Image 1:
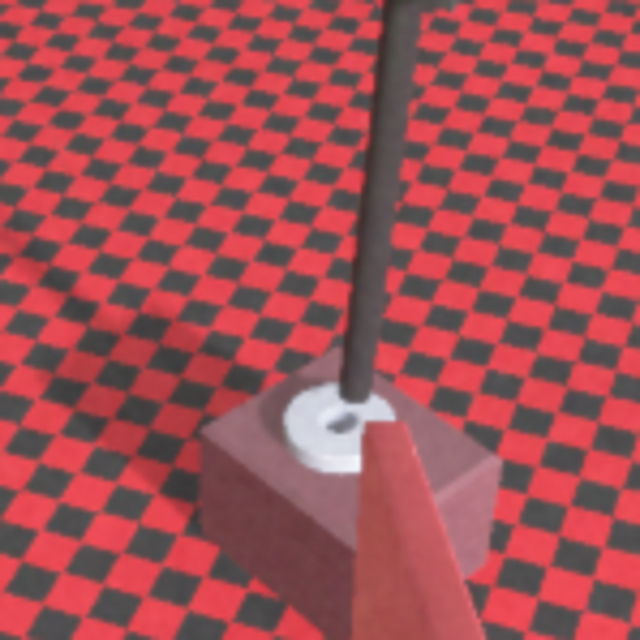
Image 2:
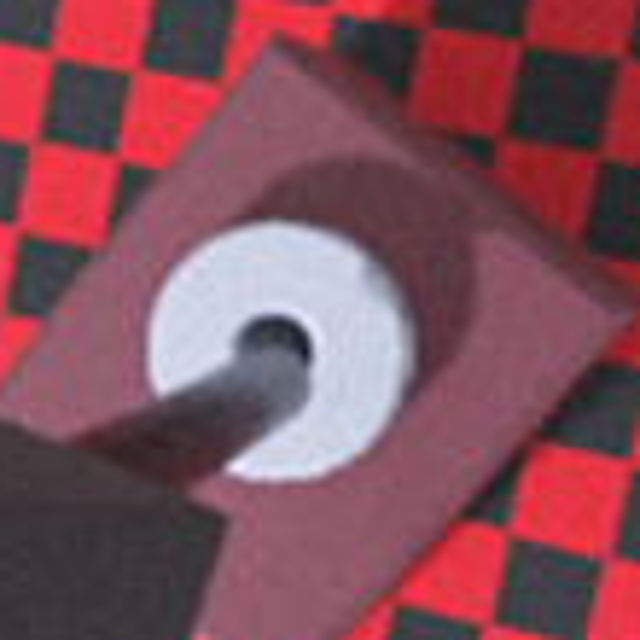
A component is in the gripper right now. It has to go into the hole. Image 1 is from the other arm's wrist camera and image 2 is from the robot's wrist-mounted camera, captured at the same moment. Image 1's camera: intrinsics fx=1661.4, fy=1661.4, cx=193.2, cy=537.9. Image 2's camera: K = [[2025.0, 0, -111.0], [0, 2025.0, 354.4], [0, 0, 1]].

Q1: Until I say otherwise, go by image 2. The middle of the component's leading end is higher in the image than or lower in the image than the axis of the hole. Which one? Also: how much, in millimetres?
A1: Lower, 2.3 mm
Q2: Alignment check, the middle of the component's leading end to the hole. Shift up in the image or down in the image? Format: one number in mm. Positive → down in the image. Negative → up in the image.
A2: -2.3
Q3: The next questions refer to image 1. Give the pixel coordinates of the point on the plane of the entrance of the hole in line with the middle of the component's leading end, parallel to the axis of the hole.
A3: (352, 416)
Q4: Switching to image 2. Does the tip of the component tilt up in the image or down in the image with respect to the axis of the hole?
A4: Up
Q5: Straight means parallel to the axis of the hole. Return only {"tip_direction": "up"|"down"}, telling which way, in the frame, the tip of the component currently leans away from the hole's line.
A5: {"tip_direction": "up"}
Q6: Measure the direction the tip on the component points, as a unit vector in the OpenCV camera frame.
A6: [0.37, -0.10, 0.92]
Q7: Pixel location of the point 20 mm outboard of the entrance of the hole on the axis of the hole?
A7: (210, 367)
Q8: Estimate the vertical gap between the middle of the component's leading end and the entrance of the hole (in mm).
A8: 5.7 mm
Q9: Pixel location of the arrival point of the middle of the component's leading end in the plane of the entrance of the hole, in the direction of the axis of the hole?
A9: (288, 380)
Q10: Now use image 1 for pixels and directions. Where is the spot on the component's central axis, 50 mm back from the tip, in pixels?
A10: (385, 146)
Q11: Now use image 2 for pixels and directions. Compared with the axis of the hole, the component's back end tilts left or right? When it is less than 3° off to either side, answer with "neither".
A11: neither
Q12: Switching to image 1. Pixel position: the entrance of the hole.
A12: (339, 419)
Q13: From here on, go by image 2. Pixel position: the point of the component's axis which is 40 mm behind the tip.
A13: (132, 467)
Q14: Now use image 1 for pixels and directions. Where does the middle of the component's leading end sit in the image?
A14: (354, 393)
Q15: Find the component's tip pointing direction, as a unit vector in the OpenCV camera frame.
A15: [-0.03, 0.70, 0.72]
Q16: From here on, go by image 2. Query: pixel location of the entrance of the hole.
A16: (274, 350)
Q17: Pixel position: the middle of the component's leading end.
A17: (272, 386)
